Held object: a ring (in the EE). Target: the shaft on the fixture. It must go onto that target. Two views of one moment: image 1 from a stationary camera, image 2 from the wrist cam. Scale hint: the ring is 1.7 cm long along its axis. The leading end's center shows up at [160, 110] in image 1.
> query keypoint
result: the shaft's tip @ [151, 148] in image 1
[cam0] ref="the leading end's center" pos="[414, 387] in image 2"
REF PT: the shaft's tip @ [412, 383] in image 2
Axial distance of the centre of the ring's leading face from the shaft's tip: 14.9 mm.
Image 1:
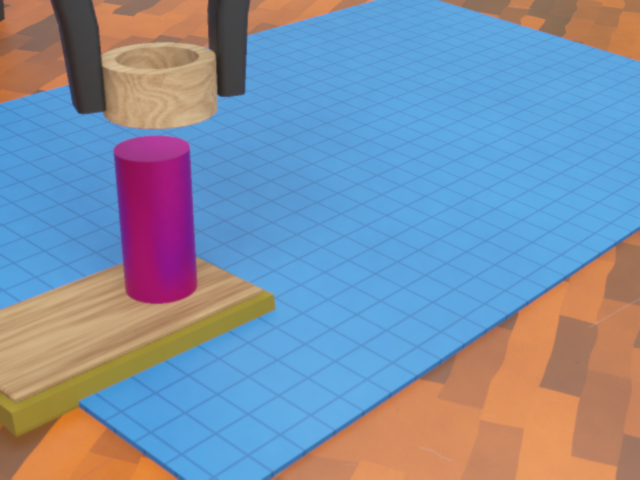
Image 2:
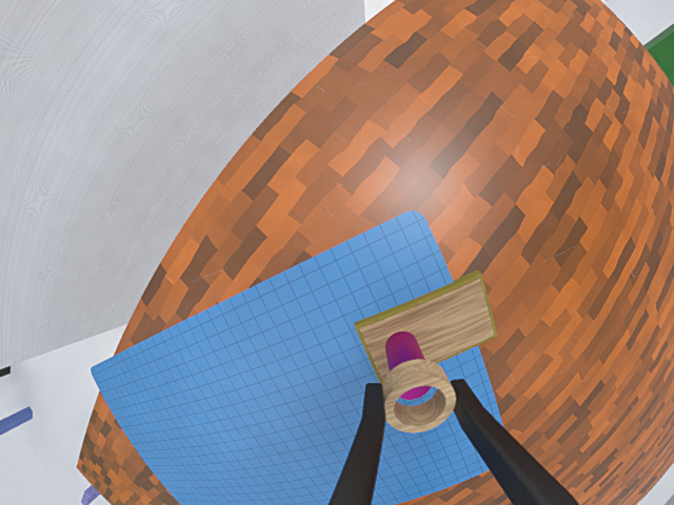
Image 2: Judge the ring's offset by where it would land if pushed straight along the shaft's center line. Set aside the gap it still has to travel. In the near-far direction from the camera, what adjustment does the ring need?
Move it farther from the camera.
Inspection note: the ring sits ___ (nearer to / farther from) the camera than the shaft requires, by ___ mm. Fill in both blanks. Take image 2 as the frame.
Nearer to, 8 mm
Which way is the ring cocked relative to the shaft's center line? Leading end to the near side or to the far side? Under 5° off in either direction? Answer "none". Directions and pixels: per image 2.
none
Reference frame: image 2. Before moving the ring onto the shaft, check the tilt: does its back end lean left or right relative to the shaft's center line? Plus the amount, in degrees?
0°
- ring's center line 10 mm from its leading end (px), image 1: [158, 80]
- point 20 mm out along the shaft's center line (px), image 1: [147, 89]
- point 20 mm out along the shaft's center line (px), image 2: [418, 403]
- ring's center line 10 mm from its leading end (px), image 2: [417, 398]
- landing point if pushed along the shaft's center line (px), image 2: [410, 373]
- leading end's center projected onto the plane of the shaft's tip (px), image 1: [163, 154]
